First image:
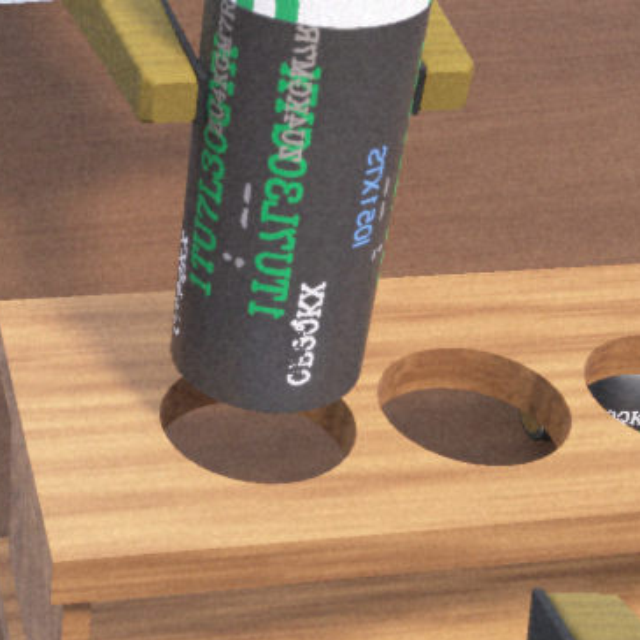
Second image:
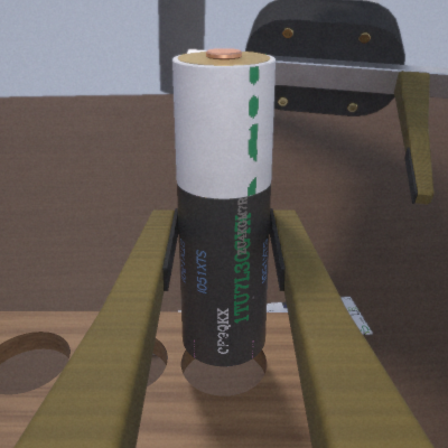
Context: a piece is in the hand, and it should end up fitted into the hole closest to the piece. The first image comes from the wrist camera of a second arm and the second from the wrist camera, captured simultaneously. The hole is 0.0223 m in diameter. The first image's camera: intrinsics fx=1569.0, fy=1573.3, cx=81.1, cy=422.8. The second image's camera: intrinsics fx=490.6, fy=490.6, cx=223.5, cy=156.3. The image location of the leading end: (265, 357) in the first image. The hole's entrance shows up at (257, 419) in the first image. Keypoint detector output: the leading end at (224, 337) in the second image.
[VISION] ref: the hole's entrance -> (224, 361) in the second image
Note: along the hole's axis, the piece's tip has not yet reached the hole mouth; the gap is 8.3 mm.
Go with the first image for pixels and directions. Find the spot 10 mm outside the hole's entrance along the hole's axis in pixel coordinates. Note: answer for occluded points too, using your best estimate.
(268, 347)
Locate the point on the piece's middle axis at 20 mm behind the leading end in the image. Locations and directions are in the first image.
(288, 197)
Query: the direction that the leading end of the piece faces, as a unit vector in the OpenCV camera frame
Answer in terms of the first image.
[-0.04, 0.78, 0.62]
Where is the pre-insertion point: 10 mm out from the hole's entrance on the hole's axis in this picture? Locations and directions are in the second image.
(223, 330)
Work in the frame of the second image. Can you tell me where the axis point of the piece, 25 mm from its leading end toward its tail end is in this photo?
(224, 250)
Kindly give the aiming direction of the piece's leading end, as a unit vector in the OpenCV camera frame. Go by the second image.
[0.00, 0.94, 0.34]
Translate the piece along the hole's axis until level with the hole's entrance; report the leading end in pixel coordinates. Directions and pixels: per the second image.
(224, 363)
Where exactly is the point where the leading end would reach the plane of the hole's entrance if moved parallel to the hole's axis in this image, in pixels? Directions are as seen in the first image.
(256, 416)
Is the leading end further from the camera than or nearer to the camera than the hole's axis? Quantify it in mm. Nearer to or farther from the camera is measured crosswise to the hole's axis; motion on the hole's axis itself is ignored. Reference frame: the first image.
0.5 mm further
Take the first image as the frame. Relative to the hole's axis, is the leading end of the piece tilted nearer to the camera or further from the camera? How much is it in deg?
0 degrees
